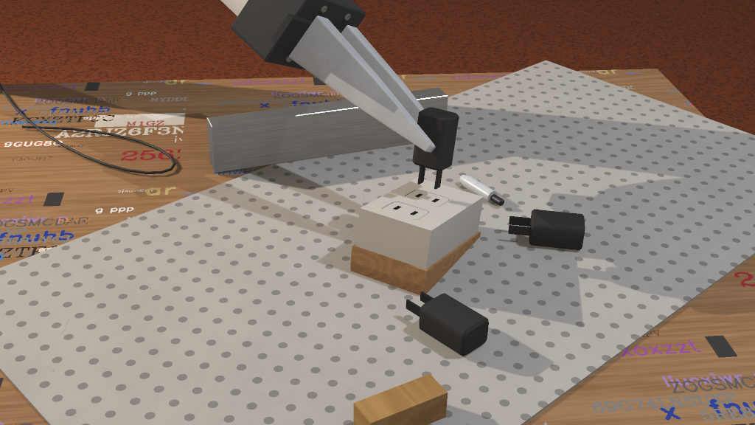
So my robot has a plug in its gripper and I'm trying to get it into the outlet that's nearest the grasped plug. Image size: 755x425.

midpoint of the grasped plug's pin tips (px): (428, 185)
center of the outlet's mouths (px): (427, 197)
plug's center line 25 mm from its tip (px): (433, 150)
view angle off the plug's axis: 70.7°
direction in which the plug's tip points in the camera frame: [-0.11, 0.92, 0.36]
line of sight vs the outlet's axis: 69.6°
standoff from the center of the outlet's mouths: 9 mm
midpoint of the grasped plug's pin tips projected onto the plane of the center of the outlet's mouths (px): (427, 197)
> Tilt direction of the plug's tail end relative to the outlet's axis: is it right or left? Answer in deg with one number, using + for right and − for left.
0.1
